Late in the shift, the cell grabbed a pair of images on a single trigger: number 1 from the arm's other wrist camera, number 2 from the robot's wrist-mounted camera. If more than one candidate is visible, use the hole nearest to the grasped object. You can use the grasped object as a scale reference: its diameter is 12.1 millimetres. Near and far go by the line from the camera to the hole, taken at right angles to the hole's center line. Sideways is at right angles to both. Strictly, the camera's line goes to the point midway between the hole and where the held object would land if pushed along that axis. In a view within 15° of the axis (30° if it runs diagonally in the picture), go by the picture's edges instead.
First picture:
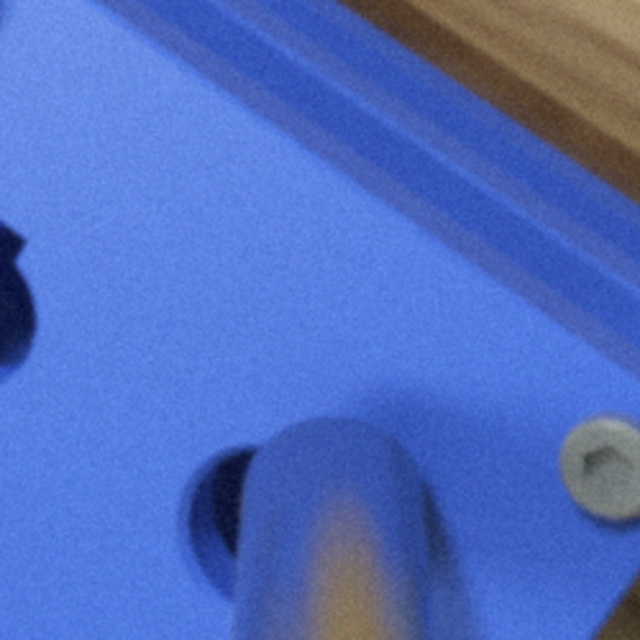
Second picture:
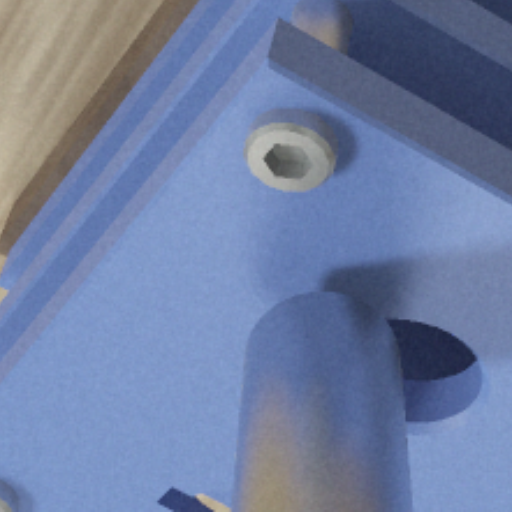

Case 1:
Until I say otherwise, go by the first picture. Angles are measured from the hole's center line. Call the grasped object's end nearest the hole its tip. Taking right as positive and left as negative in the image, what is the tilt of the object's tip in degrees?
-20°
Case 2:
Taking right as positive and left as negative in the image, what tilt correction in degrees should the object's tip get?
20°
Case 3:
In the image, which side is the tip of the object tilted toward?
Left
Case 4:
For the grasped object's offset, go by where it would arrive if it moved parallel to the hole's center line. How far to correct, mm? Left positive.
1 mm
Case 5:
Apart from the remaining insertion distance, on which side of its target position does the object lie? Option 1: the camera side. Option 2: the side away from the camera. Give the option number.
1
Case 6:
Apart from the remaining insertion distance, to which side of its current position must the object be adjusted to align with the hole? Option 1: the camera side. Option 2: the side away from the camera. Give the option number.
2
